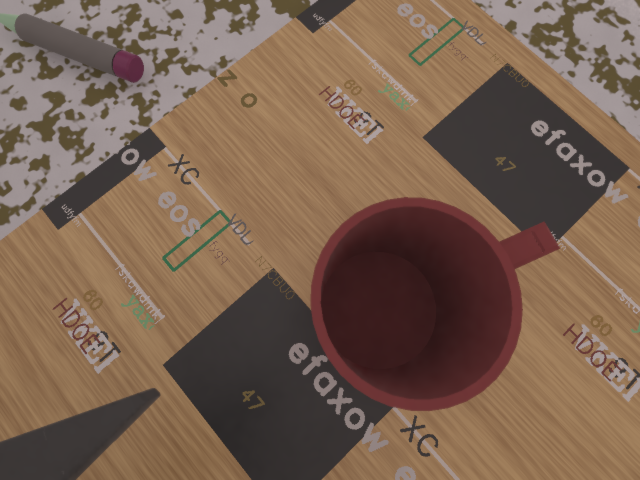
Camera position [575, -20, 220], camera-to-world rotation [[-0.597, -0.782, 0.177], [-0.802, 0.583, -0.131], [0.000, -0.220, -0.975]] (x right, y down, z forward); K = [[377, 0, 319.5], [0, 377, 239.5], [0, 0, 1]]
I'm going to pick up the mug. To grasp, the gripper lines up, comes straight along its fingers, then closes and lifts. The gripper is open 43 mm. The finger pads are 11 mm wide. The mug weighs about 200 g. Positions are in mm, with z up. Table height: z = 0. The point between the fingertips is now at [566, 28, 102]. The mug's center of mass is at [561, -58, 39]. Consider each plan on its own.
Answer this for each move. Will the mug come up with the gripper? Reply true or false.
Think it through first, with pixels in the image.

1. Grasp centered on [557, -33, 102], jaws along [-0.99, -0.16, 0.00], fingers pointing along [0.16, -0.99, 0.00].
Open fingertips: [338, 295] and [444, 397]
Their height above the table: 102 mm
Way in: clear.
Between the pads: nothing. They close 6 mm to the side of it.
Answer: false

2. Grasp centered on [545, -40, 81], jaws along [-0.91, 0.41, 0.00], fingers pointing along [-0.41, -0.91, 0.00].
Open fingertips: [401, 299] and [434, 423]
Their height above the table: 81 mm
Way in: a finger hits the mug at [312, 311].
Answer: false
